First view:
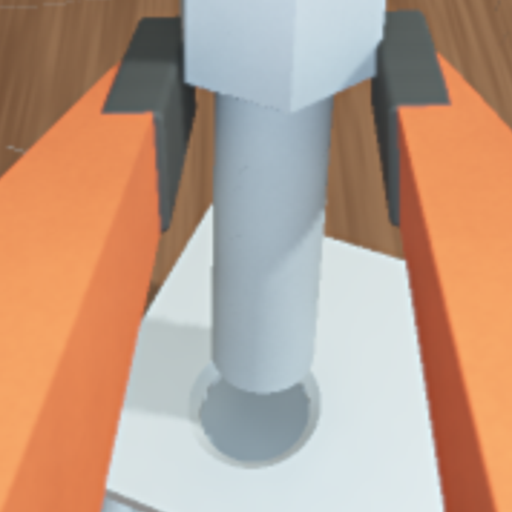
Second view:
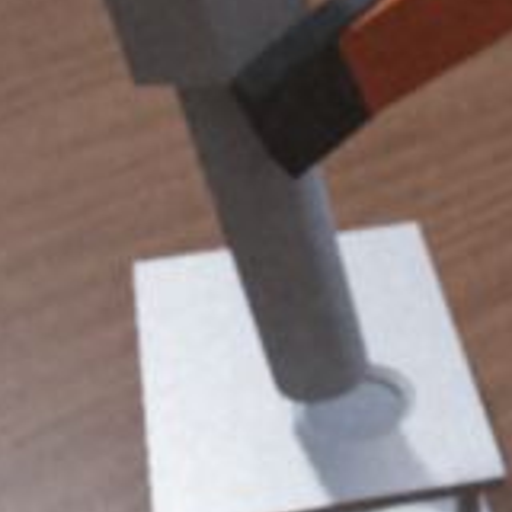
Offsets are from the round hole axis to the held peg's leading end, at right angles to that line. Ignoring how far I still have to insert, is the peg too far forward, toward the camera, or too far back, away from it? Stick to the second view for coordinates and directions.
It's too far forward.
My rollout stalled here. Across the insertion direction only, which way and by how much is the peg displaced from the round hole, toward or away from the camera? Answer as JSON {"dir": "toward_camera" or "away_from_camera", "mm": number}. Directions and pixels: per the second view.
{"dir": "toward_camera", "mm": 0.8}
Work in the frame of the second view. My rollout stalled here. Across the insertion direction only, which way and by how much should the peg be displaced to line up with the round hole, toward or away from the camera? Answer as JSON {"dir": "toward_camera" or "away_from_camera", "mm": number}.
{"dir": "away_from_camera", "mm": 0.8}
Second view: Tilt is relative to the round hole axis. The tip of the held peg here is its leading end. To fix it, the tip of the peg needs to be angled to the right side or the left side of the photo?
It needs to be angled to the left side.
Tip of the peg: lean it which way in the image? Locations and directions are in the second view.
Left
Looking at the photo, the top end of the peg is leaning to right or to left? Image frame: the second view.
left
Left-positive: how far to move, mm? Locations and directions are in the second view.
-5.2 mm
